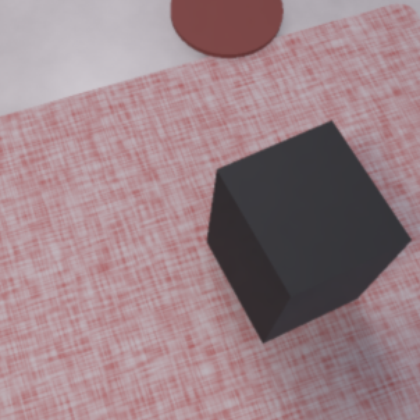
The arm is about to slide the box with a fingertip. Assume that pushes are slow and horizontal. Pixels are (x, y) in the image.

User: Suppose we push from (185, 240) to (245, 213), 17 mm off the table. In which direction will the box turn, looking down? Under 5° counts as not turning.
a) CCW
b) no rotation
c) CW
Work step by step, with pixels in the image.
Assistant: In the image, it goes mostly right.
The center of mass is at (294, 241). Projected to the push's height, it's at (285, 259).
The push's line passes above the center of mass.
Pushing right, above the center of mass, turns it clockwise.
Answer: c
